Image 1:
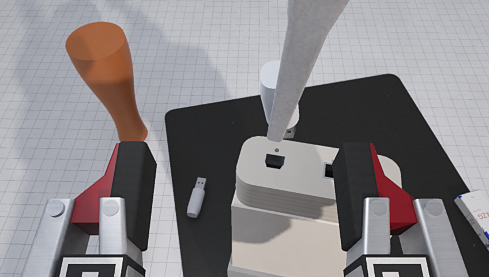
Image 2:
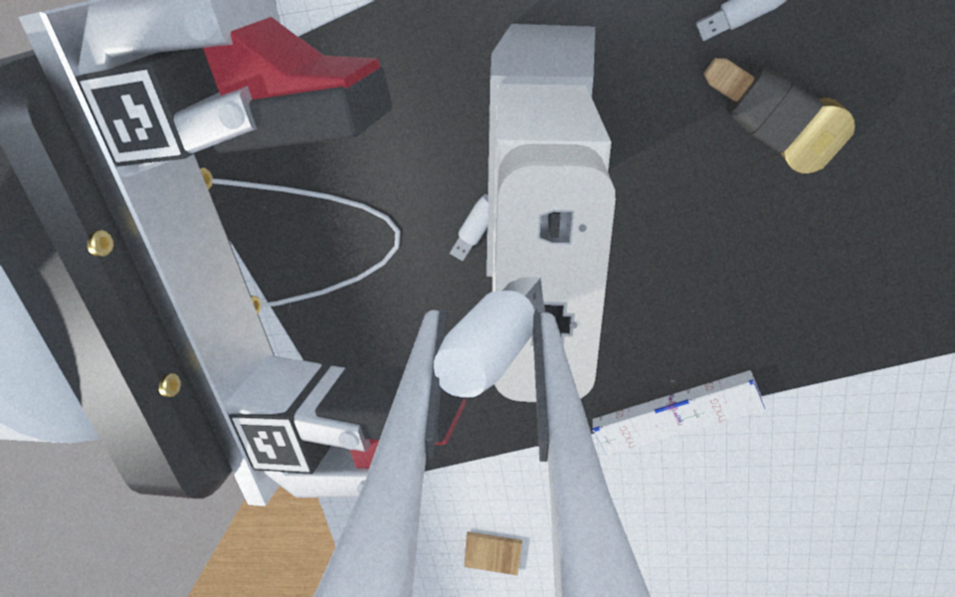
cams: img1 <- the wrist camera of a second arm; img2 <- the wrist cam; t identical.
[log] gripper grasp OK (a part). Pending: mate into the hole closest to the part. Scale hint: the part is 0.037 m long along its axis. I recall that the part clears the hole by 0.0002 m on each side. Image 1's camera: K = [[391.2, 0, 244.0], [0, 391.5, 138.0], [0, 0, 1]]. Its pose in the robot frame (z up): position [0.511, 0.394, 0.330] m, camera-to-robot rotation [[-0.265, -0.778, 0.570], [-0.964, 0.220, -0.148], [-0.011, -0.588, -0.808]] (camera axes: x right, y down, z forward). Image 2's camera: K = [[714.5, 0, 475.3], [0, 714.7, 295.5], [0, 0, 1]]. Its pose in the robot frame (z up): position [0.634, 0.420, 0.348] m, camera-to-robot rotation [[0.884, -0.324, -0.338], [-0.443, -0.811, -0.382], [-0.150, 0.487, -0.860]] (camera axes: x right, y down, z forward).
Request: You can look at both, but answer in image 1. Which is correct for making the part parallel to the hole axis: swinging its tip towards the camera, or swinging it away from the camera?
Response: Towards
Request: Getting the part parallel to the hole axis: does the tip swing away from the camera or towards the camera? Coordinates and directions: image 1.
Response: Towards
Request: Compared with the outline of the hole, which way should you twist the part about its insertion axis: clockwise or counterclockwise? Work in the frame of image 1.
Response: Twist it clockwise.
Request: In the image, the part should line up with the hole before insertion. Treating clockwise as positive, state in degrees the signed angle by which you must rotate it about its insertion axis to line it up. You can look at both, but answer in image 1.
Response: +10°
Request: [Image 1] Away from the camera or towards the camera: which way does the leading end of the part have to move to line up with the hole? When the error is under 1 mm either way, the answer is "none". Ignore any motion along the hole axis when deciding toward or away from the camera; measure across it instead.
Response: Away
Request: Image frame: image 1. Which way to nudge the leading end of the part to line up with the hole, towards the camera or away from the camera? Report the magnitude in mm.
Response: 8.1 mm away
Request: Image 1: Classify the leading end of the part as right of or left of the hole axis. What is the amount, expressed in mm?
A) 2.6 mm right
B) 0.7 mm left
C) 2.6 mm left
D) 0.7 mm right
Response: A
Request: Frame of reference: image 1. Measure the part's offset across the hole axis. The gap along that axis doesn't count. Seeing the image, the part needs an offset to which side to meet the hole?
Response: The left
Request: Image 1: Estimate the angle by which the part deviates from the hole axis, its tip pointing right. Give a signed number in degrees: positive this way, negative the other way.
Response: 7
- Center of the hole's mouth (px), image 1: [274, 161]
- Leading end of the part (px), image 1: [284, 129]
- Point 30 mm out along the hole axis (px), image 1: [280, 111]
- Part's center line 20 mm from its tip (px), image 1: [280, 103]
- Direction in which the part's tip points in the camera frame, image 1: [0.16, 0.41, 0.90]
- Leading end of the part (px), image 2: [527, 294]
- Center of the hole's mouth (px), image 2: [555, 227]
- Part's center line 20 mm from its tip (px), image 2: [494, 331]
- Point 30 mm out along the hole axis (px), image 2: [565, 285]
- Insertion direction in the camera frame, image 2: [0.03, -0.49, 0.87]
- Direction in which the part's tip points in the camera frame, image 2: [0.37, -0.36, 0.86]
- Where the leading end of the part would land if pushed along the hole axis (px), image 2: [523, 237]
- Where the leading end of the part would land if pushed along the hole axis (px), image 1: [278, 176]
